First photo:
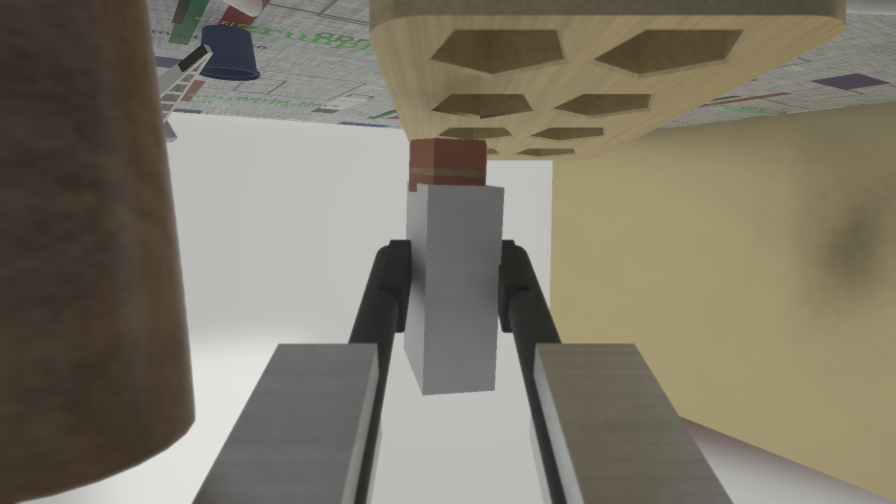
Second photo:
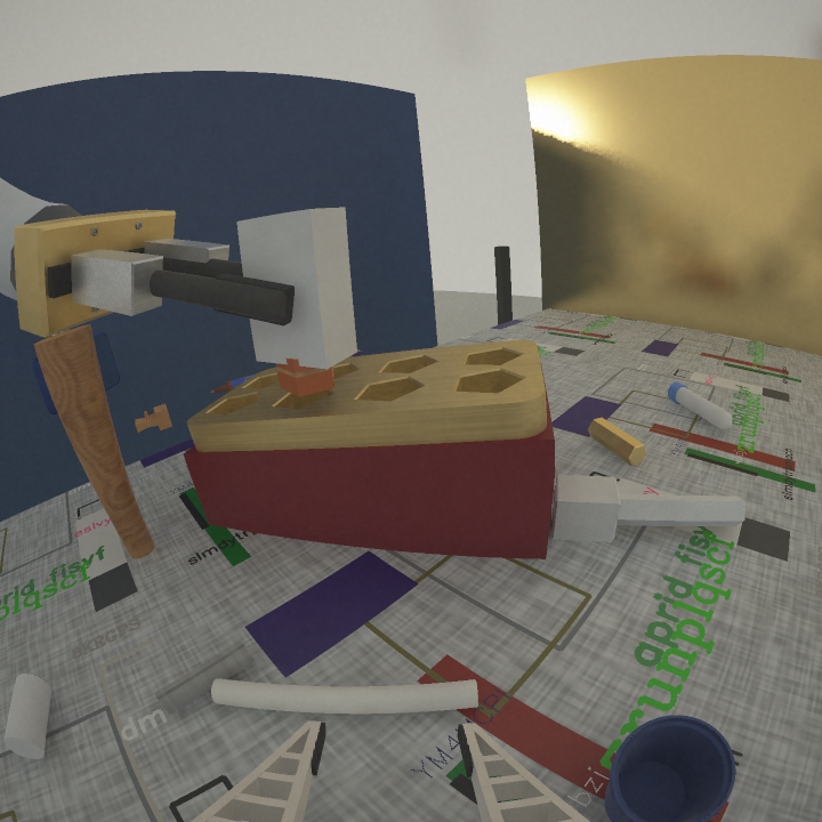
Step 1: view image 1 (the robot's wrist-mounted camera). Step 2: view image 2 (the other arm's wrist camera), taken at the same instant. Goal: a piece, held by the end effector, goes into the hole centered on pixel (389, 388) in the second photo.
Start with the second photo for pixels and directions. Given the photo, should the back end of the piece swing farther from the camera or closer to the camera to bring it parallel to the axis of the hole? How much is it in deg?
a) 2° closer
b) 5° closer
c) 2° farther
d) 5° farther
d
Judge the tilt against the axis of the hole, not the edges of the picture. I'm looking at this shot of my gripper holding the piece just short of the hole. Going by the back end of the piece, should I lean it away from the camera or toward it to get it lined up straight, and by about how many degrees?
Away from the camera, 5°
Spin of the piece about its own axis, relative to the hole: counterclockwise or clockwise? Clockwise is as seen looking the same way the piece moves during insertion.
Clockwise
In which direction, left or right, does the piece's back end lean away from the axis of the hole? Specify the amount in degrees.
6° right
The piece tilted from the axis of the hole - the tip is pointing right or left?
Left
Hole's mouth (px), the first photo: (475, 135)
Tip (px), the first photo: (452, 140)
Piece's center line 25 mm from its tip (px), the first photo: (449, 216)
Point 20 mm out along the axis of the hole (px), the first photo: (475, 185)
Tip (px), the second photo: (310, 385)
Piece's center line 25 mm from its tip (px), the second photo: (302, 333)
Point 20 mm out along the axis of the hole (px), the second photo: (380, 346)
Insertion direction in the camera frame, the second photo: [0.17, 0.91, 0.37]
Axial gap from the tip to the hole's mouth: 8.5 mm
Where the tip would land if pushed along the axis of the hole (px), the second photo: (314, 402)
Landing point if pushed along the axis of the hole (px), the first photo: (452, 114)
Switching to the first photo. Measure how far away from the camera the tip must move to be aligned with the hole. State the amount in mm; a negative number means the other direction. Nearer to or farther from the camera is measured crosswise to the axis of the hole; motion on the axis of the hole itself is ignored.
34.9
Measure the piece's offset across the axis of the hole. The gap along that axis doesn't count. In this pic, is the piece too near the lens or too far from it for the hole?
Too near
